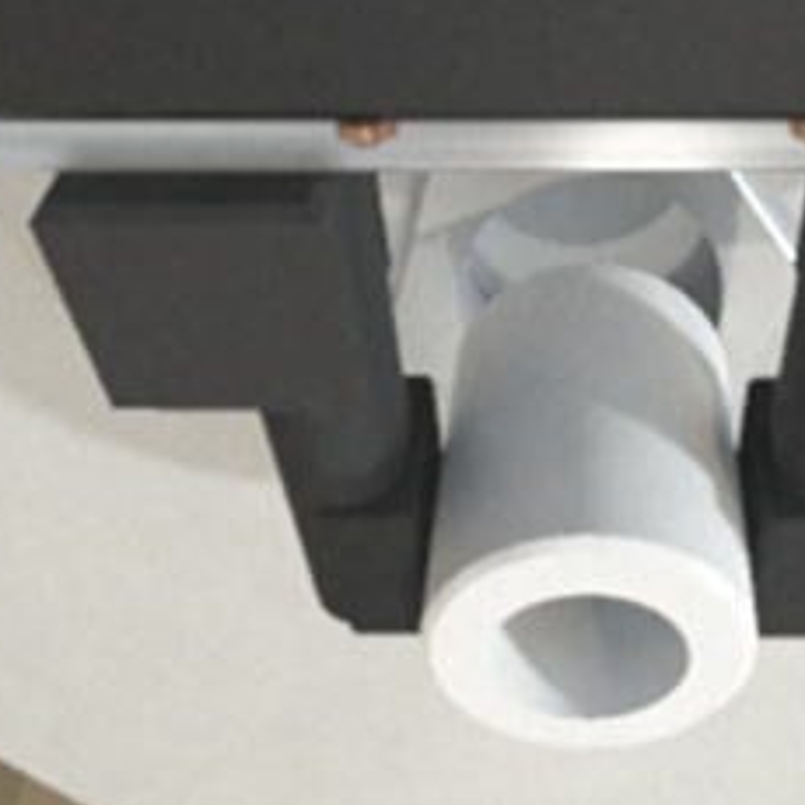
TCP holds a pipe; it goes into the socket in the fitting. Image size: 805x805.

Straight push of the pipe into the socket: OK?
Yes. It's lined up and straight, so push it straight in.
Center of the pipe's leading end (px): [589, 389]
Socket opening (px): [590, 307]
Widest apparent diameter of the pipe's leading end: 271 px
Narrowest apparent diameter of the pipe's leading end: 225 px
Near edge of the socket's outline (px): [591, 175]
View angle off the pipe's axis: 37.7 degrees
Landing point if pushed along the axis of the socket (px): [589, 307]
